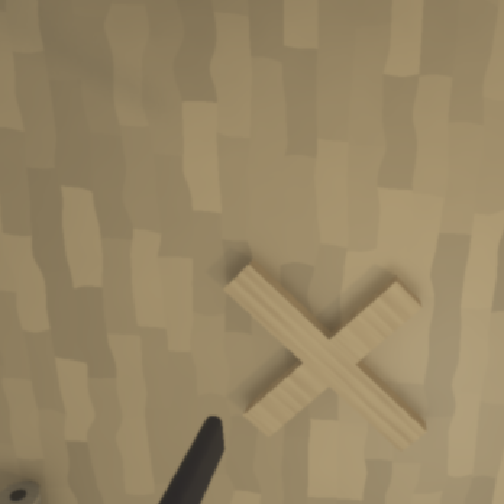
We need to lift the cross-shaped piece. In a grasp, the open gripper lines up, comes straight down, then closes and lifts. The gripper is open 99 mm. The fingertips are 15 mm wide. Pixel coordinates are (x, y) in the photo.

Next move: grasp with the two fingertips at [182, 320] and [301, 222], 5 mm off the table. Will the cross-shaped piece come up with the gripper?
Yes.
